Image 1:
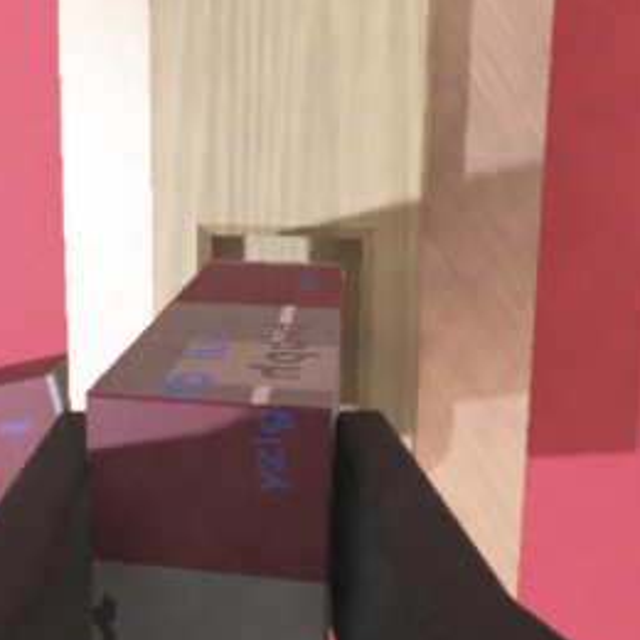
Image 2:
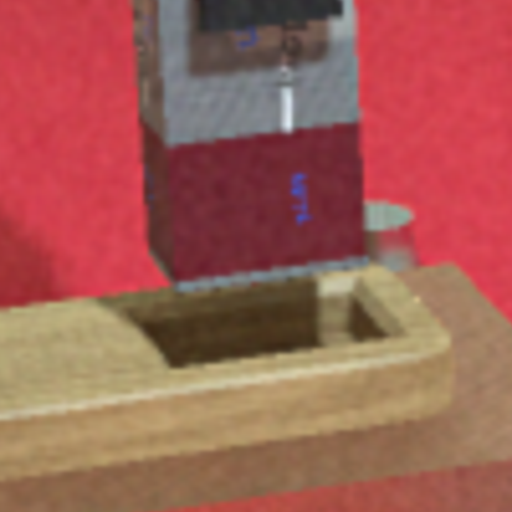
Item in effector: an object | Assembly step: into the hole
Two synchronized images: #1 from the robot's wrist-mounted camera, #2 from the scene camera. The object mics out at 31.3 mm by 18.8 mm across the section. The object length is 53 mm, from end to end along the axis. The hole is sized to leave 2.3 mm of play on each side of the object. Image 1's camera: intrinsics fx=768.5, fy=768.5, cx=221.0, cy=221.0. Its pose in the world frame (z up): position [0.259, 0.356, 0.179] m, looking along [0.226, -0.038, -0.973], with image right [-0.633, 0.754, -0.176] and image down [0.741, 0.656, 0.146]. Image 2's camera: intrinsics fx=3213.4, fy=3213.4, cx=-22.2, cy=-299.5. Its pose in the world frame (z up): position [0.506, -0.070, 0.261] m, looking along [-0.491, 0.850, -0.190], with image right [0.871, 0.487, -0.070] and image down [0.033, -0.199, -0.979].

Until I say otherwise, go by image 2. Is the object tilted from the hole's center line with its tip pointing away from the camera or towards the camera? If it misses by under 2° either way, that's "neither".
neither

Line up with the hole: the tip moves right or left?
right

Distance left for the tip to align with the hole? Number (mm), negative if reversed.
-0.8
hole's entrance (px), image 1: (283, 351)
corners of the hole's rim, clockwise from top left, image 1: (209, 236), (361, 241), (355, 464), (210, 453)
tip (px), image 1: (274, 367)
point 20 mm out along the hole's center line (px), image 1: (268, 398)
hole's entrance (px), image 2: (264, 321)
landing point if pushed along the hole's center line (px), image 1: (281, 346)
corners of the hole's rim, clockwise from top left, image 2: (139, 310), (350, 280), (394, 332), (174, 363)
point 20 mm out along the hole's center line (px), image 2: (258, 203)
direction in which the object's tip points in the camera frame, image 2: [0.07, 0.98, 0.18]
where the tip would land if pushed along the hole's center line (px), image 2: (260, 322)
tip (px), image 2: (256, 261)

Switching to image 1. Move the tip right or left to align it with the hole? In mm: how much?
right, 0.4 mm
